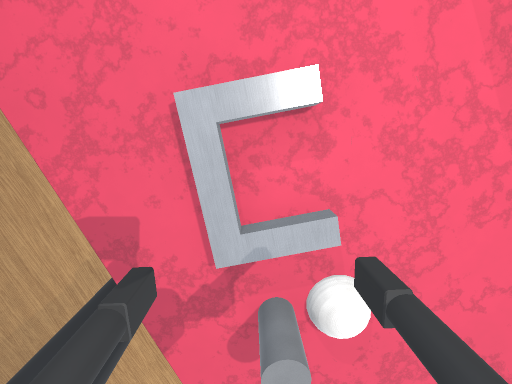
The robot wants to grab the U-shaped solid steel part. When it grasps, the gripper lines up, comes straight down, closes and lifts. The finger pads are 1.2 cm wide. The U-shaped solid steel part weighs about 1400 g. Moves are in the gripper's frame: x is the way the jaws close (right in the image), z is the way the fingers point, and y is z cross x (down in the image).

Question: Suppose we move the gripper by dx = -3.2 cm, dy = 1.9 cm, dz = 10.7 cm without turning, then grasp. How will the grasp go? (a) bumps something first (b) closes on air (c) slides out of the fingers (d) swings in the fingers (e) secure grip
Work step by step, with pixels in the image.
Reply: Open fingertips: (166, 233) and (266, 229)
Their height above the table: 1.4 cm
Way in: a finger hits the U-shaped solid steel part at (277, 227).
Answer: a
